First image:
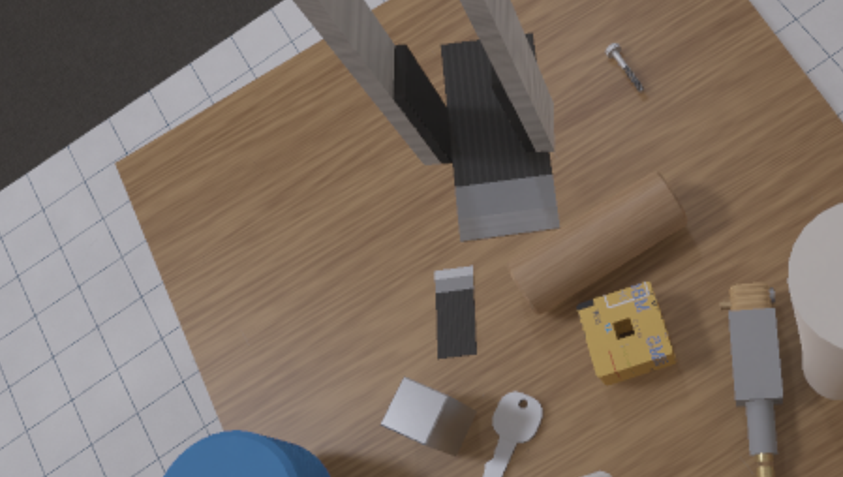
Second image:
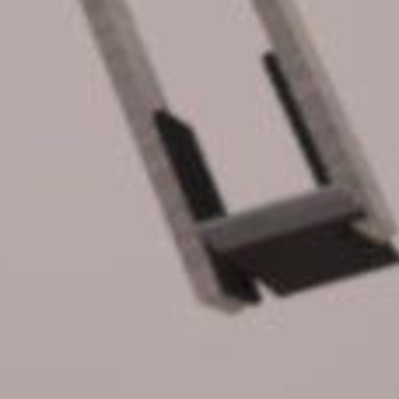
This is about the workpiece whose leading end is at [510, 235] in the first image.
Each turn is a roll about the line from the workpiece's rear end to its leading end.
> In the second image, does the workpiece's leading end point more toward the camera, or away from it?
Toward

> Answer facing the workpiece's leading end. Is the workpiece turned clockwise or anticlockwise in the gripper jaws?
Clockwise
